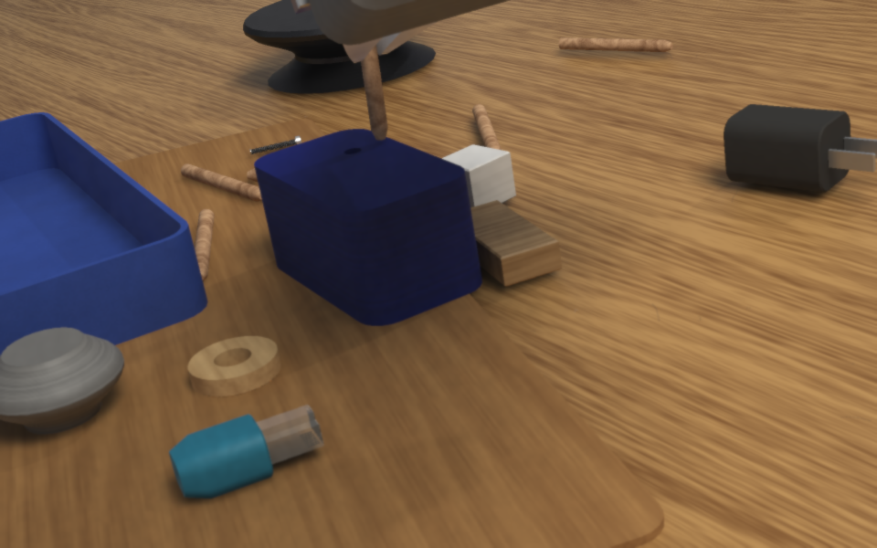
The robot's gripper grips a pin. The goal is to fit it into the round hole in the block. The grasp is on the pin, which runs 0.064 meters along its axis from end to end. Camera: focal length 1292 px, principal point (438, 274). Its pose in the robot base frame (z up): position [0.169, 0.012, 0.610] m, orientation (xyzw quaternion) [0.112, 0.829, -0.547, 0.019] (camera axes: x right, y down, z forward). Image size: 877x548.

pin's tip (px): (380, 138)
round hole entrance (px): (352, 151)
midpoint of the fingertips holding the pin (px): (366, 48)
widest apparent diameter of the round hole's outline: 18 px
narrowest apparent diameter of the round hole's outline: 6 px
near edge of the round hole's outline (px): (353, 153)
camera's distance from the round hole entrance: 45.4 cm
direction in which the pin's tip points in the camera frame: [0.12, 0.91, 0.39]
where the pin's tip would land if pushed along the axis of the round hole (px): (381, 142)
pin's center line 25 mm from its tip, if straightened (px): (368, 70)
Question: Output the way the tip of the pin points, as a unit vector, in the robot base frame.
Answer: [0.04, 0.01, -1.00]
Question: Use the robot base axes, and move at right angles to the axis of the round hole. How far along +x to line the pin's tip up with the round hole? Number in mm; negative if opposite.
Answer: 10.7
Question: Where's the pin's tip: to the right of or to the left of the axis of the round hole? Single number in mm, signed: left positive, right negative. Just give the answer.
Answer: -10.5
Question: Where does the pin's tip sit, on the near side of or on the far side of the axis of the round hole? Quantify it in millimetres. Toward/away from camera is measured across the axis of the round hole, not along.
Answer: far side, 3.3 mm
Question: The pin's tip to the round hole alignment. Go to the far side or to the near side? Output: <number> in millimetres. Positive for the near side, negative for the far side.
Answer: 3.3
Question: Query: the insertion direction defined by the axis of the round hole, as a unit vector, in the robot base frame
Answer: [0.00, 0.00, -1.00]
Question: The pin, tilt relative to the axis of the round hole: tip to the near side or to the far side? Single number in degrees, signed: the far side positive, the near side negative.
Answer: -0.7
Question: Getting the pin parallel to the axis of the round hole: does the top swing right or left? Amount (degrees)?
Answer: left, 2.1 deg
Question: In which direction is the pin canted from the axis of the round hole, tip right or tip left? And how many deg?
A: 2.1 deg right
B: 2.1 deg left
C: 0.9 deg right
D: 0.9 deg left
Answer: B
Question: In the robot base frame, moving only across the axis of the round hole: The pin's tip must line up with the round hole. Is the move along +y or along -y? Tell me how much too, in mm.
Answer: +y, 2.6 mm
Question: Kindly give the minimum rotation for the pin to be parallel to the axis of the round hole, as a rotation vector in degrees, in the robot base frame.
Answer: [-1, 2, 0]
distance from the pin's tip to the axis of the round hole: 11.0 mm
